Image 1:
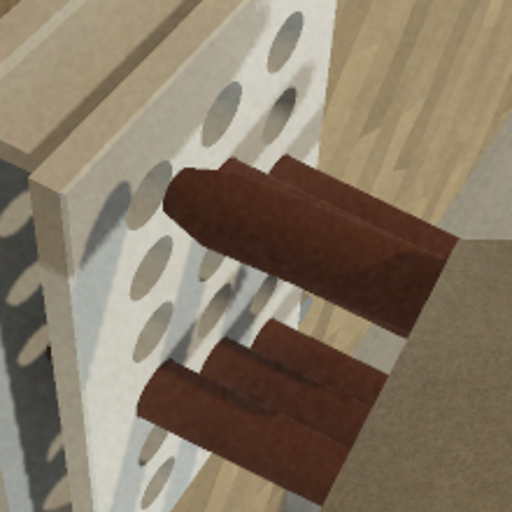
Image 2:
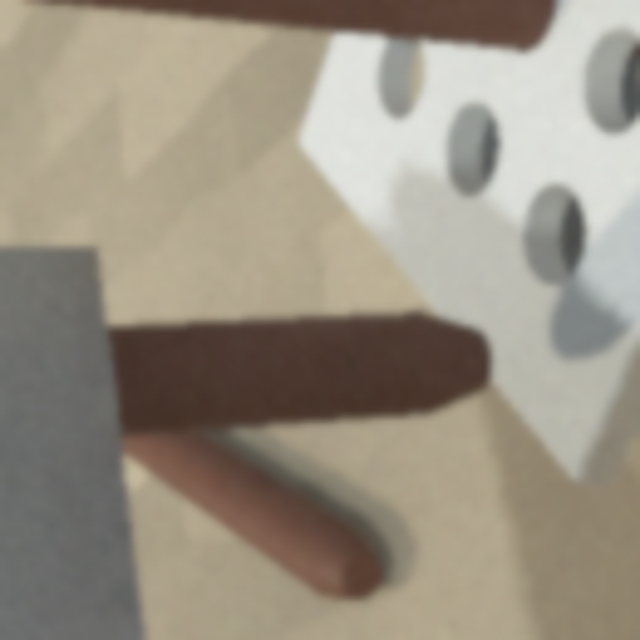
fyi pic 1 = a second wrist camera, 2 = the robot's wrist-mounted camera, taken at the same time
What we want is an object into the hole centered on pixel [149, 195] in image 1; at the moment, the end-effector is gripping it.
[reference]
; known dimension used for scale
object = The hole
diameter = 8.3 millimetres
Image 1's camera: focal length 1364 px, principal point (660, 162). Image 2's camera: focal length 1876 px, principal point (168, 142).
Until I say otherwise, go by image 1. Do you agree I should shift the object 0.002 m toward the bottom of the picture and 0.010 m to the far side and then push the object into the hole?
Not yet. Tilt the object's tail end 3.0 deg toward the bottom of the picture and 3.9 deg to the far side, pivoting on its tip. Then make that move, and push it straight in.
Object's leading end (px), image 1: (177, 191)
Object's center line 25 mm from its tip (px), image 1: (406, 286)
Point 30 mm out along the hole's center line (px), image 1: (402, 318)
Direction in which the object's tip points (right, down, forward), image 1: [-0.92, -0.37, 0.10]
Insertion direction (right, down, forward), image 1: [-0.90, -0.43, 0.04]
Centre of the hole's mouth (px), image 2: (554, 233)
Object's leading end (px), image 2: (475, 359)
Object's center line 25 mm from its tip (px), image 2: (179, 377)
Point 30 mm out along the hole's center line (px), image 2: (214, 215)
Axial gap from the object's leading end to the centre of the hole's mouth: 0.006 m
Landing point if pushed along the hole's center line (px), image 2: (538, 361)
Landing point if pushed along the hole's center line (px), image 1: (124, 165)
